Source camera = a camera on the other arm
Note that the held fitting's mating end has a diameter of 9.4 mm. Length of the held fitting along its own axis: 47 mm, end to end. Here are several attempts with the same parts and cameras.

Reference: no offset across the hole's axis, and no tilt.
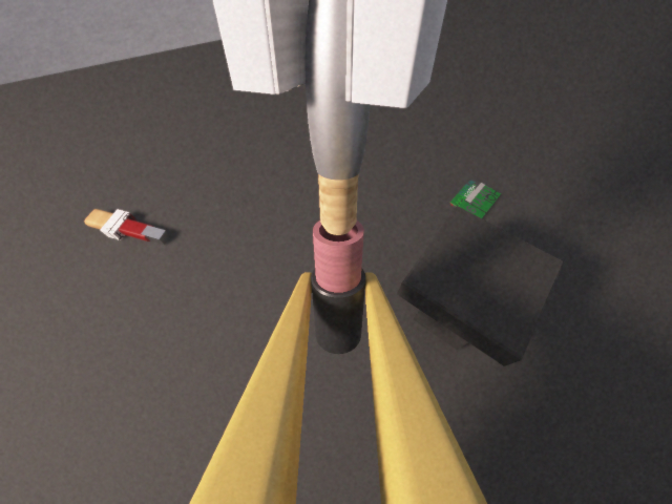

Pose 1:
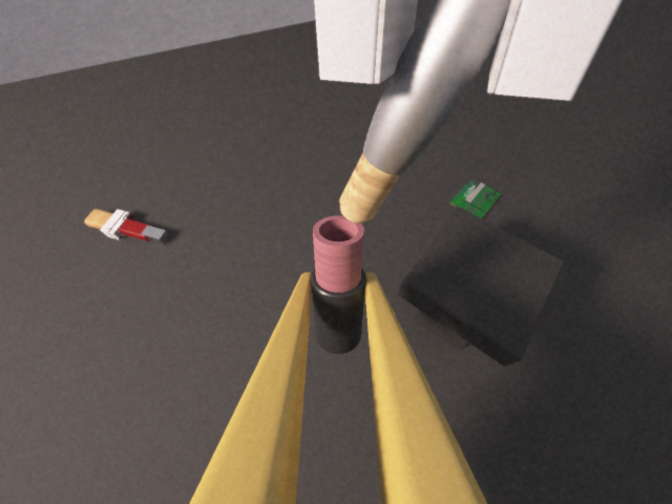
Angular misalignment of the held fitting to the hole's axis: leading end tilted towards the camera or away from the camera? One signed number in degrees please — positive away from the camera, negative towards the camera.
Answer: 8.7

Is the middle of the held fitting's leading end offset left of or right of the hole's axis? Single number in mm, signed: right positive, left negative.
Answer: 3.9
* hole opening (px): (338, 229)
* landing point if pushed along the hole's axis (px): (353, 234)
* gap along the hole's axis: 6.6 mm
